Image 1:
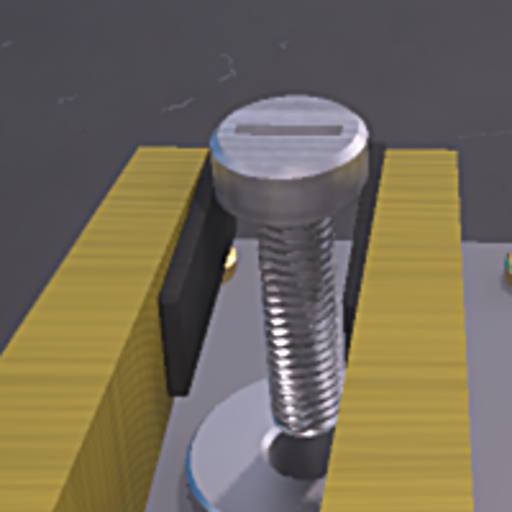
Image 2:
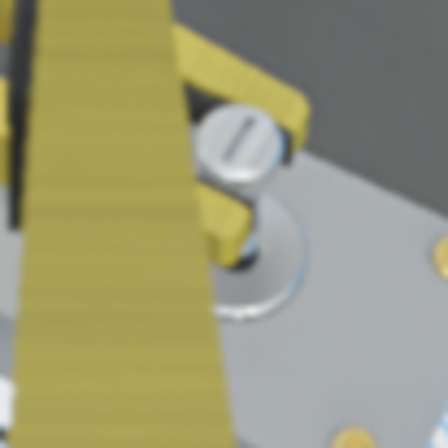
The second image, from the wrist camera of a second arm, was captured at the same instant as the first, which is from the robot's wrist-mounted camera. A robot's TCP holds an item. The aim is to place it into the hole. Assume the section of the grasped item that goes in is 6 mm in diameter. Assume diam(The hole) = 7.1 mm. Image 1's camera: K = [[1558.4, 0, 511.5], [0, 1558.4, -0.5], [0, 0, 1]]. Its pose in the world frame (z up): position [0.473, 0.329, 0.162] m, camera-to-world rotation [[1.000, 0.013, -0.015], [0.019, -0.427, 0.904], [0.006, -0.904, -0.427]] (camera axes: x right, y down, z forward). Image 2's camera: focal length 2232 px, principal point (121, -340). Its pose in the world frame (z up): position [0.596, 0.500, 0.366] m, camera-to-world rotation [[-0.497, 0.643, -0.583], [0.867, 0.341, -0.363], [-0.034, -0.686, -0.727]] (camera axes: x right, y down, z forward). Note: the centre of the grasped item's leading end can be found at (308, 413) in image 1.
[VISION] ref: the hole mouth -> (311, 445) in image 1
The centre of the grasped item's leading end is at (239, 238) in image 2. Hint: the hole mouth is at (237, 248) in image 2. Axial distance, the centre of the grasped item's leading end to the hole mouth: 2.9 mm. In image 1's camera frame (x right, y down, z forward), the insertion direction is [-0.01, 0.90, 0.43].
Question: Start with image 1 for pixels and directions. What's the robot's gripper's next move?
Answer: It's lined up and straight, so push it straight in.
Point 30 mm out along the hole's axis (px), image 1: (290, 122)
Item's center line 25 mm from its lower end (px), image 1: (289, 145)
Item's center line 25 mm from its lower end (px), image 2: (239, 144)
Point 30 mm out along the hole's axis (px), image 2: (237, 136)
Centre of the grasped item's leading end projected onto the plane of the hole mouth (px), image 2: (239, 248)
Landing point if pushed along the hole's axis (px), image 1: (310, 442)
